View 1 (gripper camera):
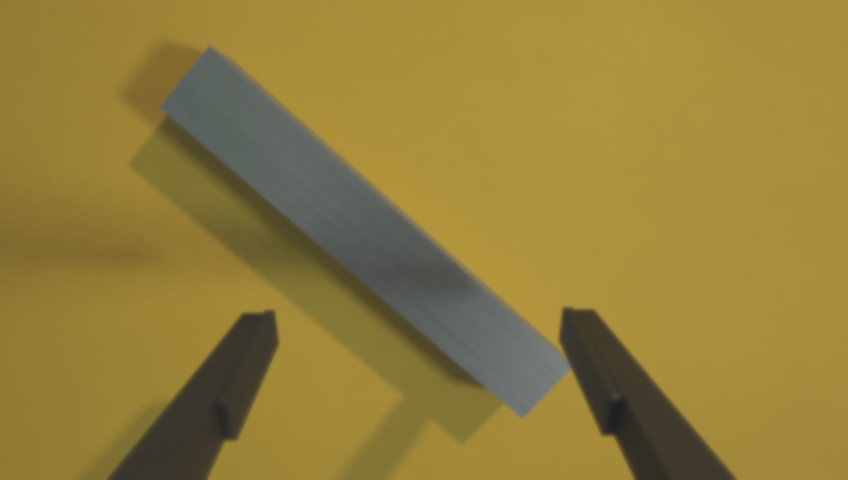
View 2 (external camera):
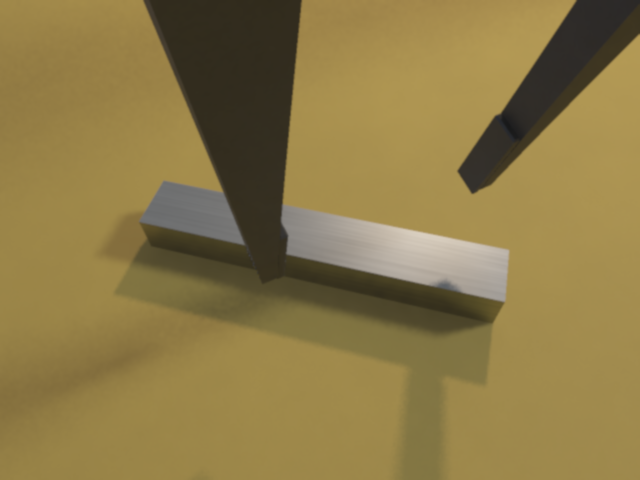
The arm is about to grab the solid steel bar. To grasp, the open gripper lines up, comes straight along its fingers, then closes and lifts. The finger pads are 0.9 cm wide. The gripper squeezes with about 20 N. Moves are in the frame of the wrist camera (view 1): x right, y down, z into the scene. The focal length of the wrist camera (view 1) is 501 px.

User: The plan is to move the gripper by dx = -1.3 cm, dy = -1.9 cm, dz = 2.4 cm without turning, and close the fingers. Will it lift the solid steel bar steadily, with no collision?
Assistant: Yes

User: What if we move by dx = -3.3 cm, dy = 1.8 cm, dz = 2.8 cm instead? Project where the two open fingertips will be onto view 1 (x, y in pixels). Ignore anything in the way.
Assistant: (186, 373) and (412, 370)
